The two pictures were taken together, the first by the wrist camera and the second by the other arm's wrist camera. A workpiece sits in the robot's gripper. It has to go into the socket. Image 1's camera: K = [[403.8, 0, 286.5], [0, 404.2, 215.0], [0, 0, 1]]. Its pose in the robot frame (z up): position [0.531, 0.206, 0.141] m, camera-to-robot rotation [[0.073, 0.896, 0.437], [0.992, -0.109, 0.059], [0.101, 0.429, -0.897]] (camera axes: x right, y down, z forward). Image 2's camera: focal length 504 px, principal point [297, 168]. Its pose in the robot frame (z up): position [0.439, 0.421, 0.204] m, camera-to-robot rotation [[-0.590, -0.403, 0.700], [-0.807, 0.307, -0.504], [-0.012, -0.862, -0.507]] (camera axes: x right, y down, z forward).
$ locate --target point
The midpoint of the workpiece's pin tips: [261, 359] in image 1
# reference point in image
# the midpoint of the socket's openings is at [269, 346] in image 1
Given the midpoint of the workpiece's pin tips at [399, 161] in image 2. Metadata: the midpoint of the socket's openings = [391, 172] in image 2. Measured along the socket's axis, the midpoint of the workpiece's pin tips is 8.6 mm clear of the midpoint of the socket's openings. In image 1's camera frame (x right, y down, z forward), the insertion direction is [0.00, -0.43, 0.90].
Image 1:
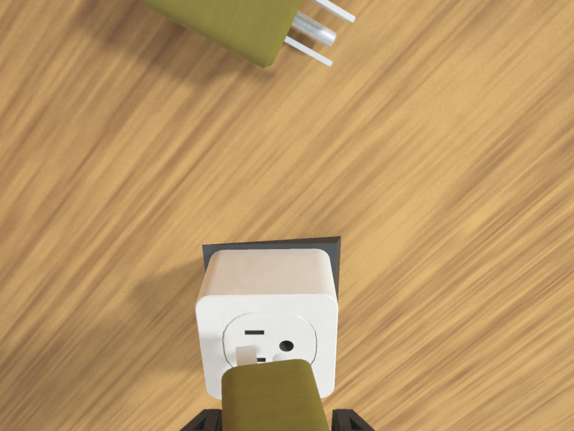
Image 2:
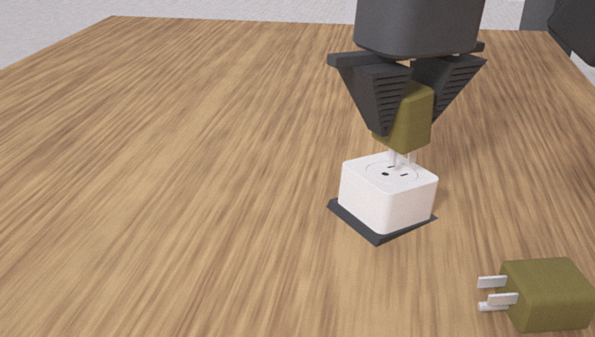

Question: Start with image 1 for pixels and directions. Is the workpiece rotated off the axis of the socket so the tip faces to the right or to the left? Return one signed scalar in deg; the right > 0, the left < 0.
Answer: -9

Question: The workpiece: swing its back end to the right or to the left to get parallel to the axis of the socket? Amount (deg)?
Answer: 9° left

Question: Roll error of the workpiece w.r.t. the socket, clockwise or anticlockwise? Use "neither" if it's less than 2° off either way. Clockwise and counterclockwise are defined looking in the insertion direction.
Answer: neither

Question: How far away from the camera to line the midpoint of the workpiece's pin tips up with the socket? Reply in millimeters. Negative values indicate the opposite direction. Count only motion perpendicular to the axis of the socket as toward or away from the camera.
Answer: 2.2
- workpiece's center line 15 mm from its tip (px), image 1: [267, 396]
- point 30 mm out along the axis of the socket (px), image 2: [399, 130]
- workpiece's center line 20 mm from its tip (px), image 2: [400, 134]
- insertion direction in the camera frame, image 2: [-0.07, 0.89, 0.46]
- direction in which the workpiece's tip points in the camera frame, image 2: [0.07, 0.84, 0.53]
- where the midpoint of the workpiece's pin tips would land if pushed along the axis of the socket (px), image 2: [397, 173]
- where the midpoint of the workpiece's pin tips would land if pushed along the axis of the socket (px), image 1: [263, 341]

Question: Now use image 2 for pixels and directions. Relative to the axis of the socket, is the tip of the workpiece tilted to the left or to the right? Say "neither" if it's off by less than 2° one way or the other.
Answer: right

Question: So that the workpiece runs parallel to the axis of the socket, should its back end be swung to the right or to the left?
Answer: right
